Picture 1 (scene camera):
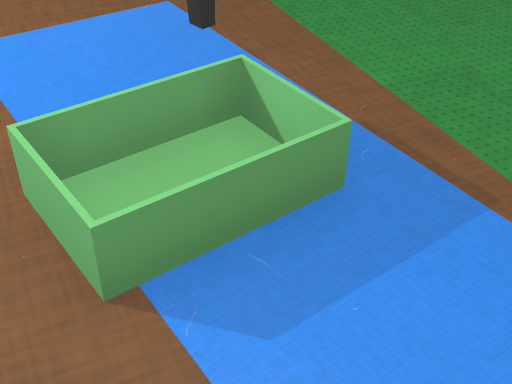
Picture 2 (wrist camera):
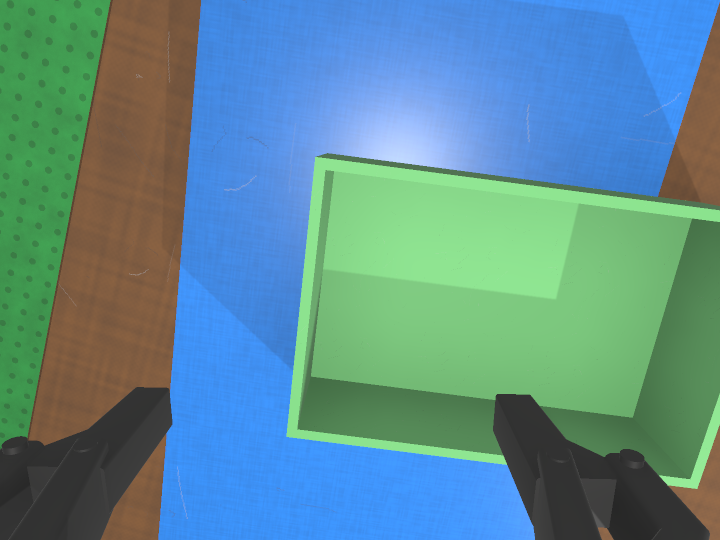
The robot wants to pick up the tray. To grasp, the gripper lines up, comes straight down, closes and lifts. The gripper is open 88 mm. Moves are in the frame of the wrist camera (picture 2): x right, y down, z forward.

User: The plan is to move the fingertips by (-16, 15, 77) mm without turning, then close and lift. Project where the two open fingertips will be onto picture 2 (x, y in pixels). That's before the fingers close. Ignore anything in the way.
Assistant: (201, 392) and (408, 396)

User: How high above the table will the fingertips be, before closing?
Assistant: 35 mm

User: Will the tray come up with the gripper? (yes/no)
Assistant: yes

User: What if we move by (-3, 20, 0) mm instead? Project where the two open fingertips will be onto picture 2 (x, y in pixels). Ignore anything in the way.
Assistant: (159, 480) and (482, 488)

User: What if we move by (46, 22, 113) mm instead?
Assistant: (348, 390) and (526, 393)

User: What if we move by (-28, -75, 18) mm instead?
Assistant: (103, 148) and (387, 151)
